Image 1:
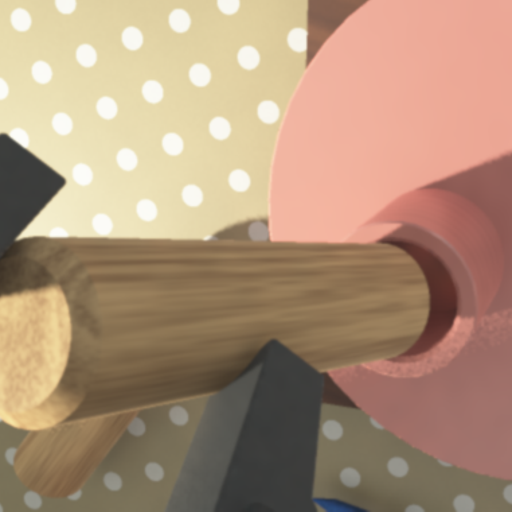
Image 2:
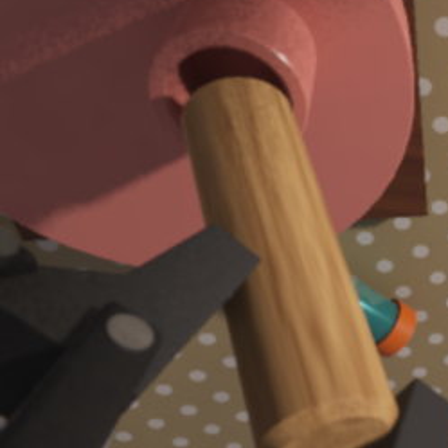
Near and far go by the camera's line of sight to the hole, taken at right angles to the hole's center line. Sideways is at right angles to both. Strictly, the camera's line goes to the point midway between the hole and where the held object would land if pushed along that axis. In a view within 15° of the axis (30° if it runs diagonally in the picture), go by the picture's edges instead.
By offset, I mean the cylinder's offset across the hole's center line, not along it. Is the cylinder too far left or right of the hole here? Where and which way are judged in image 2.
right
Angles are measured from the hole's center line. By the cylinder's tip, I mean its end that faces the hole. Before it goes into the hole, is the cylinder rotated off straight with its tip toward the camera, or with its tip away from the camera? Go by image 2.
It's rotated with its tip toward the camera.
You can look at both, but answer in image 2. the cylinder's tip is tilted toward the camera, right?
yes
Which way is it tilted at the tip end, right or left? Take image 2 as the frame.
left
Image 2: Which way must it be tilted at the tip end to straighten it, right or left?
right
